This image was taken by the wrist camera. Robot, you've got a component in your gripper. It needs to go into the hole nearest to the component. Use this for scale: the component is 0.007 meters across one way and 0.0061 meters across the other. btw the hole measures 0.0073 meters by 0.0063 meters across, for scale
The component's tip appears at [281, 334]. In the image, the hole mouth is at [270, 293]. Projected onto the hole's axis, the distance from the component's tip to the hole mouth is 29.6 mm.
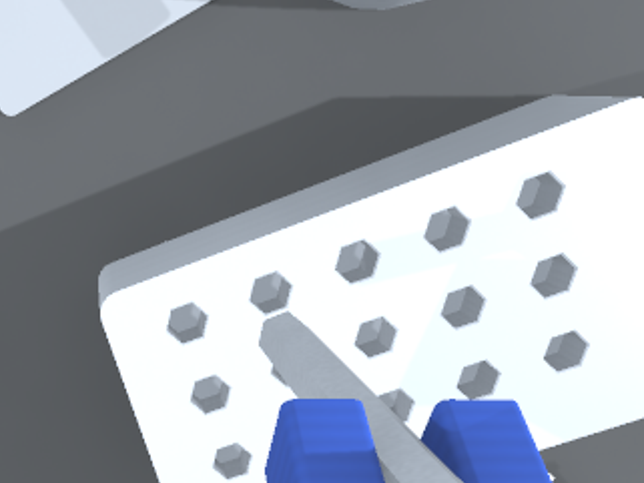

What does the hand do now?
Shift the component 3.8 mm right. Then push it straight in.

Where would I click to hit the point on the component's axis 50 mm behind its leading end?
[393, 463]

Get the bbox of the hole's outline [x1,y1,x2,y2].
[250, 273, 290, 313]

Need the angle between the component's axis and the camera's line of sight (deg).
18°

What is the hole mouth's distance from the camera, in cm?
16.8 cm

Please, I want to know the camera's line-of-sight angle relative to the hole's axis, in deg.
16°

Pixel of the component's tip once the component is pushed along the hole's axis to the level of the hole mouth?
[248, 292]
